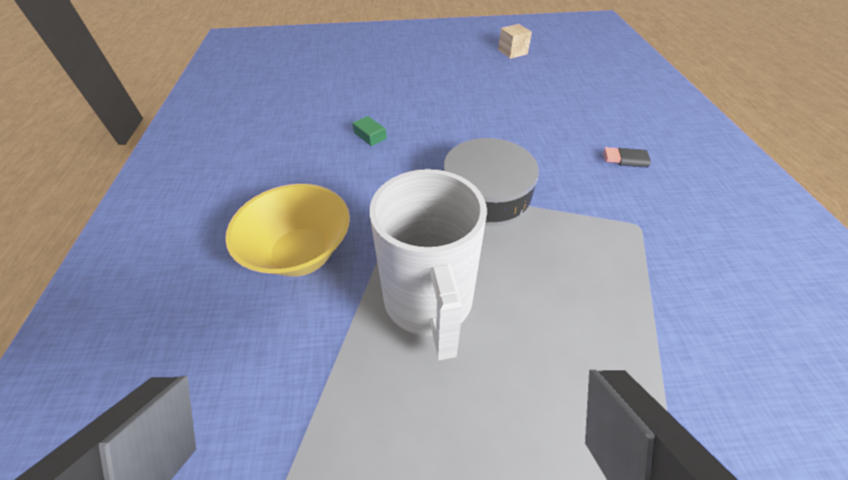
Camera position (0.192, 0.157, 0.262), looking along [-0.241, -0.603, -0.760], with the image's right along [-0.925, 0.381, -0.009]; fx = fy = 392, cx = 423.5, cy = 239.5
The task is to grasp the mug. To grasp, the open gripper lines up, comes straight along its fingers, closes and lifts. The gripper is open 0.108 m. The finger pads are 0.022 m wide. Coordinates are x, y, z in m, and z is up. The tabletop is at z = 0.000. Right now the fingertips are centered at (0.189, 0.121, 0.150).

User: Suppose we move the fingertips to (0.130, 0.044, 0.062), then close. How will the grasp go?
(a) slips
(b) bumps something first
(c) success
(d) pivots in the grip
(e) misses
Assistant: c
